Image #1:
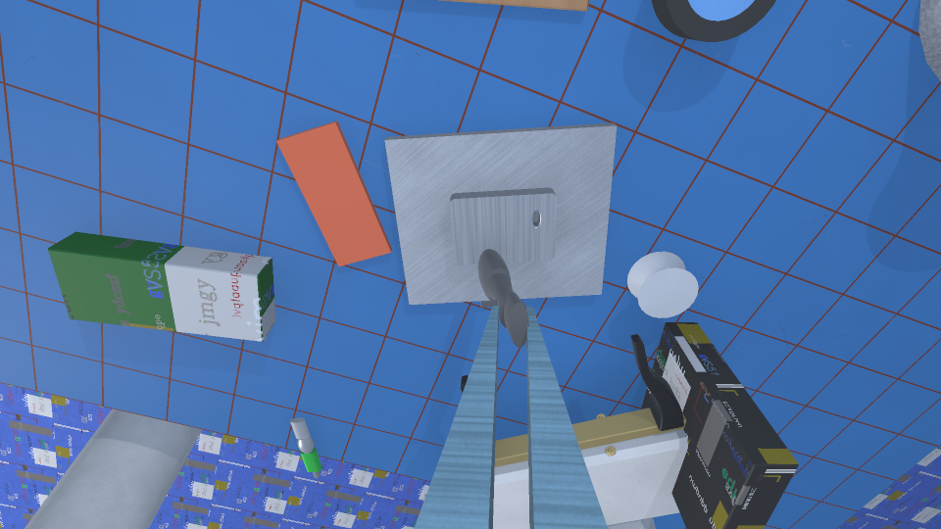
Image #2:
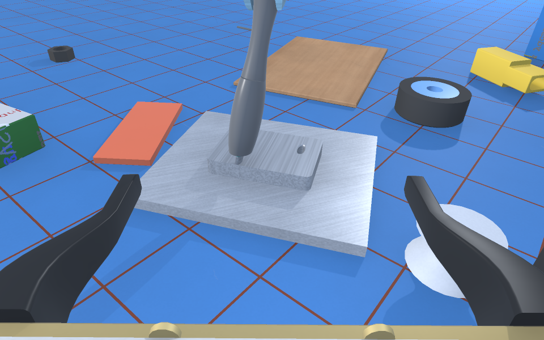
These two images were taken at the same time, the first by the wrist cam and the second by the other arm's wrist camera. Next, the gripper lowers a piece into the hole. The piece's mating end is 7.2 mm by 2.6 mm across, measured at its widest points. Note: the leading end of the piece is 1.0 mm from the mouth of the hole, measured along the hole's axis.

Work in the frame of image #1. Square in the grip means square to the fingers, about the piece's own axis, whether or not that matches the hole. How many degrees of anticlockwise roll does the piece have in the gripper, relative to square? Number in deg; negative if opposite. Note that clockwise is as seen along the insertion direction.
2
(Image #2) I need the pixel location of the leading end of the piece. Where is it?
x=238, y=162
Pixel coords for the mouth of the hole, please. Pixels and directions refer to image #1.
x=536, y=219
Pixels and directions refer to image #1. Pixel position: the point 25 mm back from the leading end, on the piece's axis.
x=494, y=278
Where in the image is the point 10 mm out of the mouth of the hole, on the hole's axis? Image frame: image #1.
x=539, y=228
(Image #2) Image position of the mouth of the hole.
x=301, y=149
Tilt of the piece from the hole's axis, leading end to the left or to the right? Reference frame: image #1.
Left
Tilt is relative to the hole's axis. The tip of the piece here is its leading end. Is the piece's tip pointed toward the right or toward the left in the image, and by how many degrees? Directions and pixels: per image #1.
Toward the left, 8°
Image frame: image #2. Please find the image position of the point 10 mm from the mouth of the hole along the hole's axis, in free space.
x=302, y=130
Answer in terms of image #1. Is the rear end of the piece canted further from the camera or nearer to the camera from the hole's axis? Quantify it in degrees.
12 deg nearer
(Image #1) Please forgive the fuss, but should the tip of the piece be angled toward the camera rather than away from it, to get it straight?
Yes
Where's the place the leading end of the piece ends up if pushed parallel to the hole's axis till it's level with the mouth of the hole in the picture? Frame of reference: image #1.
x=486, y=262
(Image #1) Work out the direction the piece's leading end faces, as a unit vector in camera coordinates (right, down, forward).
[-0.10, -0.26, 0.96]
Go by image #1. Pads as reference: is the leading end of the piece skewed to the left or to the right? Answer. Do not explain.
Left
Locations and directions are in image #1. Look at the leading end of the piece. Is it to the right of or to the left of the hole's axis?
Left
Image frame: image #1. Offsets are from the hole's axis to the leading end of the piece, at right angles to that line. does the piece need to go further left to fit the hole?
no
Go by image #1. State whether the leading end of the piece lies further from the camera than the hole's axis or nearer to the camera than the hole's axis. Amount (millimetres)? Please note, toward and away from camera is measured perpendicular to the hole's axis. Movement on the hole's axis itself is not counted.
17.1 mm further
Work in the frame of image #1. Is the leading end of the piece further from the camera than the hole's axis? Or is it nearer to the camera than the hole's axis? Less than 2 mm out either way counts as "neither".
Further
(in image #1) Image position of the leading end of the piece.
x=487, y=263
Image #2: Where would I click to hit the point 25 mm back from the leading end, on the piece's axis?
x=248, y=106
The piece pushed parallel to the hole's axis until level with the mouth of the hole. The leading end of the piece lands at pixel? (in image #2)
x=238, y=163
